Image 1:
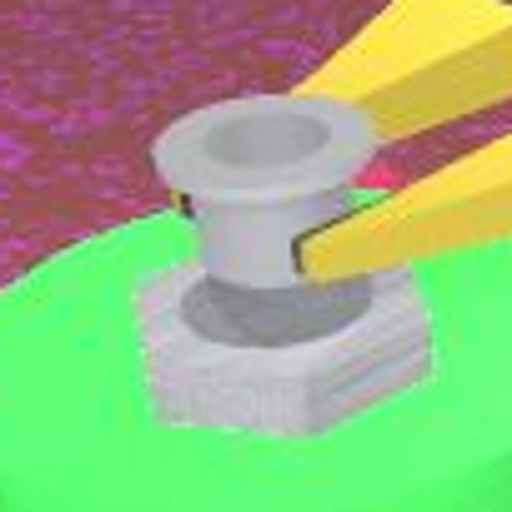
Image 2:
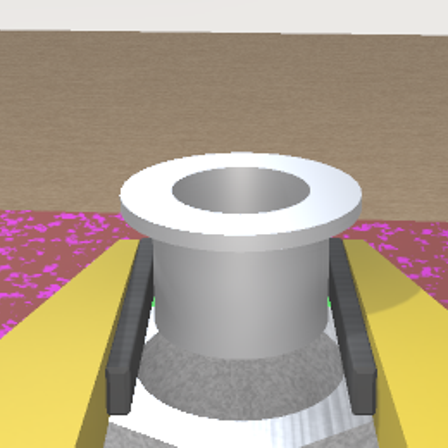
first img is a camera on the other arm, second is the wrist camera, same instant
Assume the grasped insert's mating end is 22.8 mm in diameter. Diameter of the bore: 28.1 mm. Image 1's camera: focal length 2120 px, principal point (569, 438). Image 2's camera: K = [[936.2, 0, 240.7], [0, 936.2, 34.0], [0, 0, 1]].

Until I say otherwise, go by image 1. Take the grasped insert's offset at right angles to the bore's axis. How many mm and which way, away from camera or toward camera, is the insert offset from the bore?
1.1 mm away from the camera.

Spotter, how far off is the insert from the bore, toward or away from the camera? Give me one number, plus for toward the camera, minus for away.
-1.1 mm

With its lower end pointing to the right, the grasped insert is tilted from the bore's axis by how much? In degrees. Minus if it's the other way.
0

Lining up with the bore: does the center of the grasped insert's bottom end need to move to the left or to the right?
left
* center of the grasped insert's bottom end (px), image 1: (280, 248)
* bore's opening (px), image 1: (277, 298)
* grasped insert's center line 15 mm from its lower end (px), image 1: (267, 154)
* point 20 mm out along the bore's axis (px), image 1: (260, 174)
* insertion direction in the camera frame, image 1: [0.04, 0.84, 0.55]
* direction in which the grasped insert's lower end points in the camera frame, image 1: [0.04, 0.83, 0.55]
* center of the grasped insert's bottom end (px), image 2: (241, 314)
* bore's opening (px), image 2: (240, 360)
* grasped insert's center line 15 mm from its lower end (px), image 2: (241, 205)
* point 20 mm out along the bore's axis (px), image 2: (240, 219)
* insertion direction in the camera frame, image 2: [0.00, 0.98, 0.18]
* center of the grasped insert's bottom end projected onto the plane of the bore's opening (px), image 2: (241, 367)
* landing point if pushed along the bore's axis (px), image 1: (286, 294)
